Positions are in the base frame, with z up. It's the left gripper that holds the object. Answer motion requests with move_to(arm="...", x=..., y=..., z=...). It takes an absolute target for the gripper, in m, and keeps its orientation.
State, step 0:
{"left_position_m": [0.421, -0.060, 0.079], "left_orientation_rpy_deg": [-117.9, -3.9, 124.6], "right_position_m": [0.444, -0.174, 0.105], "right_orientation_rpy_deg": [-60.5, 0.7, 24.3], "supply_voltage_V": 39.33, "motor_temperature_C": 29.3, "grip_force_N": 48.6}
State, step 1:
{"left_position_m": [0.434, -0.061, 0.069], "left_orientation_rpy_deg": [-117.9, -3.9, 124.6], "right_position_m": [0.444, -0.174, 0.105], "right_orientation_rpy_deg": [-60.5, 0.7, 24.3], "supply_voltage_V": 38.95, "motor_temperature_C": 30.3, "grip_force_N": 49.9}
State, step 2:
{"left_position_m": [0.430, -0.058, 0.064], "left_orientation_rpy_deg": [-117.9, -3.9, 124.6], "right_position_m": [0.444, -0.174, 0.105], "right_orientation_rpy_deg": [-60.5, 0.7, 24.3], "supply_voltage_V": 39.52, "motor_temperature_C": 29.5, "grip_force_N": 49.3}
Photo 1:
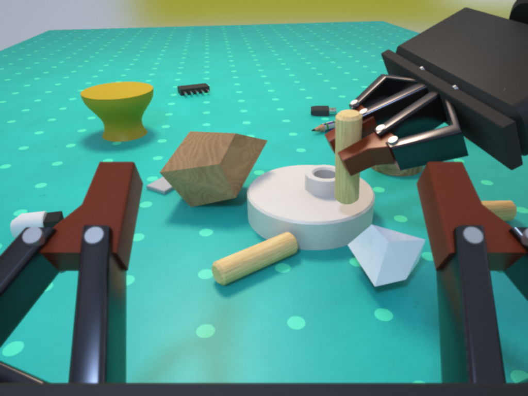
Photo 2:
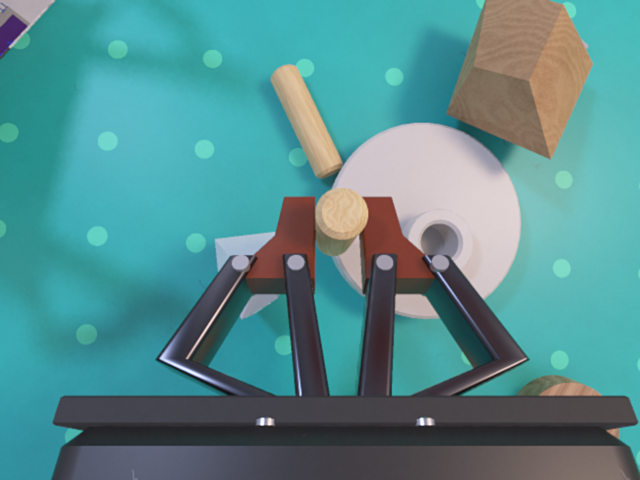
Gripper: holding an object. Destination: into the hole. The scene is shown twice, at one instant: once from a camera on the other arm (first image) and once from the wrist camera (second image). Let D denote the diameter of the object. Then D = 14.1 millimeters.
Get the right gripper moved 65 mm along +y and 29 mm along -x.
move_to(arm="right", x=0.415, y=-0.109, z=0.105)
